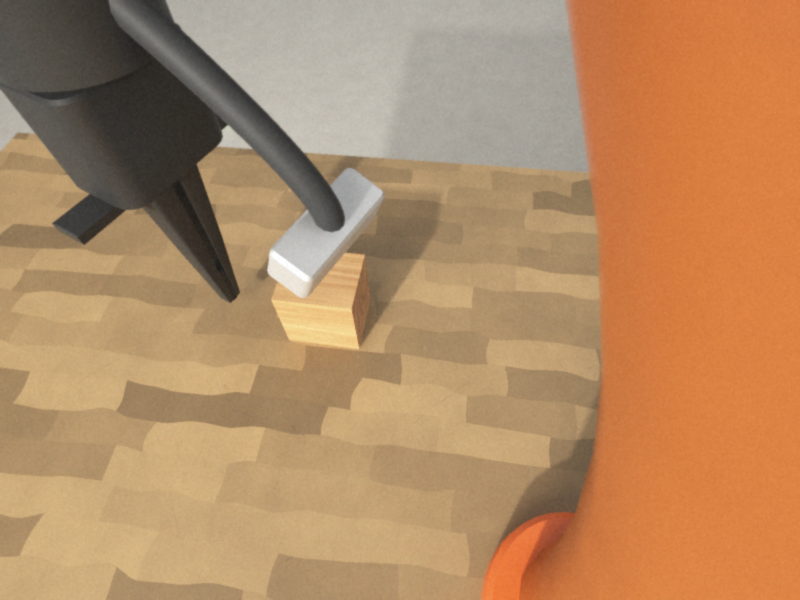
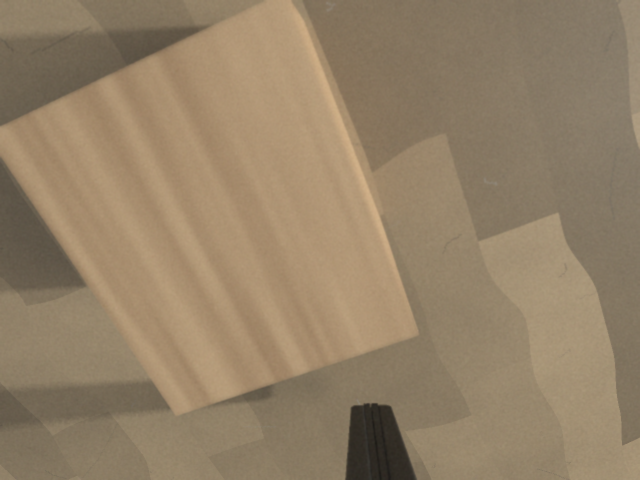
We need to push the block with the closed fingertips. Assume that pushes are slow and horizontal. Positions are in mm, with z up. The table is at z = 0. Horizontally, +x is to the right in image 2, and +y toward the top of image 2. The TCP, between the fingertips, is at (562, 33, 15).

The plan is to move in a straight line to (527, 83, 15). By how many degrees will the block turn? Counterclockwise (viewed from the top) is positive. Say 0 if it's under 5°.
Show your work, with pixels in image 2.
The push goes from (370, 415) to (226, 239).
In image 2, it goes mostly up.
The center of mass is at (248, 191). Projected to the push's height, it's at (256, 176).
The push's line passes left of the center of mass.
Pushing up, left of the center of mass, turns it clockwise.
Answer: -26
